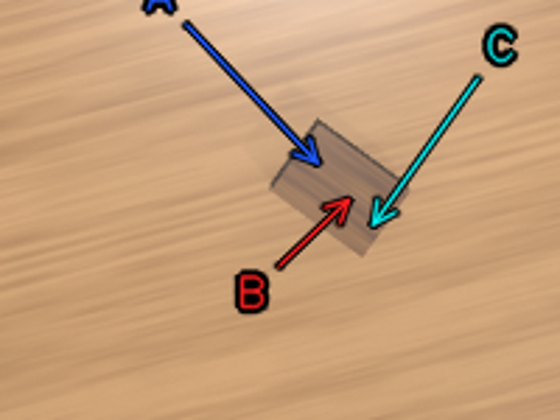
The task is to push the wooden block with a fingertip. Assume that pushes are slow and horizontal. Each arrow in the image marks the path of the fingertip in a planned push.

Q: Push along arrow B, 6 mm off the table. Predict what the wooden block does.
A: It slides, and turns counterclockwise by about 30° (seen from above).
